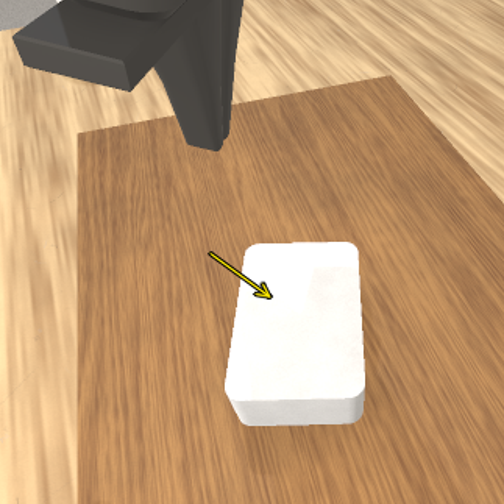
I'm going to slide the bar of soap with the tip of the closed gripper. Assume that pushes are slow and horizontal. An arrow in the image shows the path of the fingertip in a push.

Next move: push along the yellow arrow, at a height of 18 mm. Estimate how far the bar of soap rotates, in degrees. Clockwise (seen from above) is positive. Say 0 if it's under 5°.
11
